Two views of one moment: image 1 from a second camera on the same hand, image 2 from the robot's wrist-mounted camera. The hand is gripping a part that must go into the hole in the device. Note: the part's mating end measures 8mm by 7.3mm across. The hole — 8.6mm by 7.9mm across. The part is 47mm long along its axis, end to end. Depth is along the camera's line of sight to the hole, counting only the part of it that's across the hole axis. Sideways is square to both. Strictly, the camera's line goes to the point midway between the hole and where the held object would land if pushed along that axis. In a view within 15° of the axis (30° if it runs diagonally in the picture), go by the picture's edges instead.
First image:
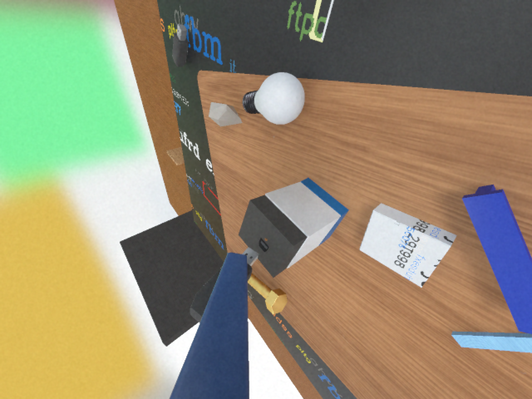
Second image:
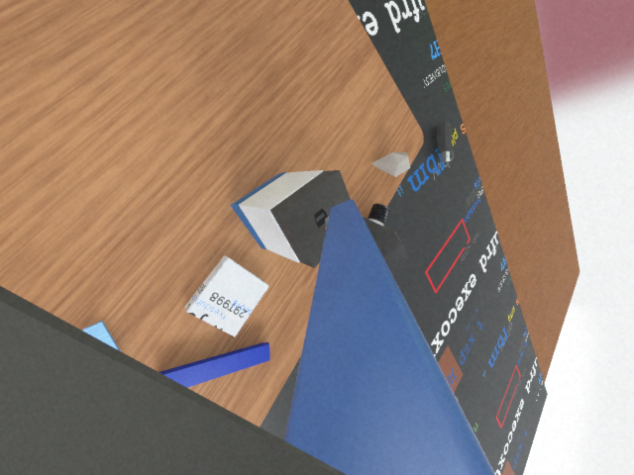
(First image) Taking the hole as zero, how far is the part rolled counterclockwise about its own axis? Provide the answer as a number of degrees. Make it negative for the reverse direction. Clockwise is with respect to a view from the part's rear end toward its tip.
6

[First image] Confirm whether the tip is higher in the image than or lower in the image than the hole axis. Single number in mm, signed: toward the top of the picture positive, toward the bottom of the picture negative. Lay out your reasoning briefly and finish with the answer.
Tip at [252, 253], hole at [263, 245]
Gap along the axis ≈ 10.3 mm
Pushed straight in, it lands at [264, 247]
Its miss has a component of 2.0 px toward the bottom of the picture
Scale that way ≈ 1.52 px/mm
Offset = 2.0 / 1.52 = 1.3 mm
So: -1.3

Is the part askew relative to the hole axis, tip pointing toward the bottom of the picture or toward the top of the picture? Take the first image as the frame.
Up

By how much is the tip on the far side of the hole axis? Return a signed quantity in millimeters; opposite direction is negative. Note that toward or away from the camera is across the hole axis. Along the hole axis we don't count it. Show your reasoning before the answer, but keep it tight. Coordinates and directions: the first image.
The first image: tip at [252, 253], hole at [263, 245]
The second image: tip at [332, 221], hole at [321, 217]
Let g be the gap along the axis, d the offset away from the first image's camera, and s the offset downward in the first image
s ≈ 1.3 mm
In the first image it looks 8.2 mm out along the axis: 0.83 g + 0.56 d = 8.2
In the second image it looks 0.9 mm across the axis (down is positive): -0.94 d + 0.34 s = 0.9
Solving: g = 10.2 mm, d = -0.5 mm
So: -0.5

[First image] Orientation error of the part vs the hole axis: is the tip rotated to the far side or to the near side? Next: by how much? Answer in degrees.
7 degrees to the far side

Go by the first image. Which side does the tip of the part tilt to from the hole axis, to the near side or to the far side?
Far side
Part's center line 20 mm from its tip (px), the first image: [233, 276]
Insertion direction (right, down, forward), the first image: [0.72, -0.26, 0.65]
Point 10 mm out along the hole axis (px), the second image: [333, 219]
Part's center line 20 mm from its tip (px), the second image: [353, 234]
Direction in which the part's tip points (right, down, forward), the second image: [-0.40, -0.34, 0.85]
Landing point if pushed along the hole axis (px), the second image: [319, 219]

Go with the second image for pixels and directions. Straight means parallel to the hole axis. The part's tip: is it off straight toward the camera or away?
Away, by 13°.

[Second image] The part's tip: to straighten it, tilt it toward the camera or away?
Toward, by 13°.

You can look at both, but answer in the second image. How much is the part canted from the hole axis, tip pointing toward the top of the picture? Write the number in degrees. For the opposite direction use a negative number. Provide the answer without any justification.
11
